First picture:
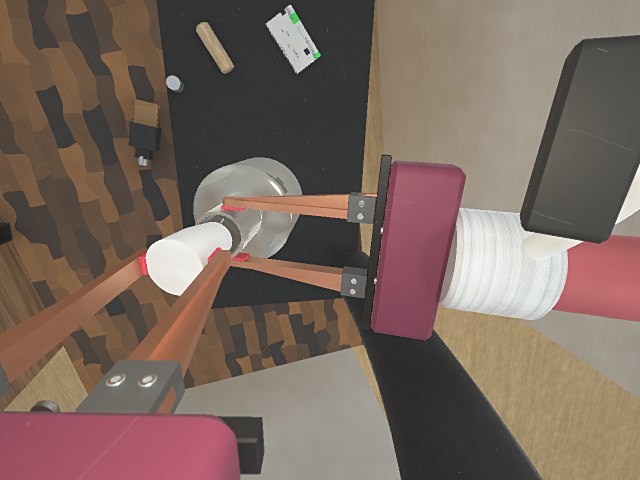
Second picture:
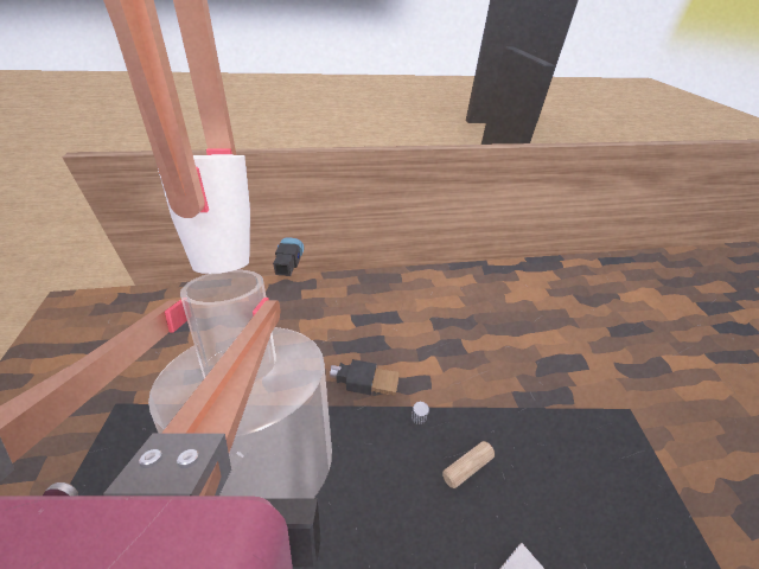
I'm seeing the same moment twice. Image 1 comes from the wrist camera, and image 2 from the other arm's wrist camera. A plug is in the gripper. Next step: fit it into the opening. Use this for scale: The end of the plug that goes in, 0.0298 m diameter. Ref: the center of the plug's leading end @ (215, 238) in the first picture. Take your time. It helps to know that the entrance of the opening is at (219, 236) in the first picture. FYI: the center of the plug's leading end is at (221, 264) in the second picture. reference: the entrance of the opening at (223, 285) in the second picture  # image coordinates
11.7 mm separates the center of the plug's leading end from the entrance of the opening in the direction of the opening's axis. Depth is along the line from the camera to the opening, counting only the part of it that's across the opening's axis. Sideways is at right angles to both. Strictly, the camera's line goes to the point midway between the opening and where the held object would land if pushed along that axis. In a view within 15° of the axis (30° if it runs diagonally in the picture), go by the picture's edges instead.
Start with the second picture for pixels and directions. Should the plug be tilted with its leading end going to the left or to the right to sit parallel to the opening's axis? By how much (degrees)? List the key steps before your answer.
Leading end at (221, 264)
30 mm back along its center line: (208, 194)
If it were straight, that would be at (206, 195)
The difference has a component of 2.3 px to the right
At about 2.71 px/mm, that's 2.3 / 2.71 = 0.8 mm
Its tail end leans asin(0.8 / 30) = 2° that way, so its leading end points to the left
So: Right, 2°

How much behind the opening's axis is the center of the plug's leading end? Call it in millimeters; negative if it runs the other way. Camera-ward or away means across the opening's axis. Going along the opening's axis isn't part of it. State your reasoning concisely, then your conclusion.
The second picture: leading end at (221, 264), opening at (223, 285)
The first picture: leading end at (215, 238), opening at (219, 236)
Let g be the gap along the axis, d the offset away from the second picture's camera, and s the offset to the right in the second picture
s ≈ 1.3 mm
In the second picture it looks 9.3 mm out along the axis: 0.91 g + 0.41 d = 9.3
In the first picture it looks 2.9 mm out along the axis: 0.5 g + 0.83 d - 0.25 s = 2.9
Solving: g = 11.6 mm, d = -3.1 mm
So: -3.1

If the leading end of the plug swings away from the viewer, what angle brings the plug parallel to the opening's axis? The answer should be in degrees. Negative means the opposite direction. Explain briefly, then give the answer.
If it were straight, the plug would be seen about 69° from end-on
It's seen about 73° from end-on
Its tail end leans 73 - 69 = 4° away from the viewer, so its leading end points toward the viewer
So: 4
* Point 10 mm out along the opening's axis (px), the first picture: (213, 241)
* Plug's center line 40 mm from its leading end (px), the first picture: (179, 264)
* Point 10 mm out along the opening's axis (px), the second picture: (218, 265)
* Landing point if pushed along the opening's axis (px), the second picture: (226, 287)
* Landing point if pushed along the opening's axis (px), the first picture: (222, 232)
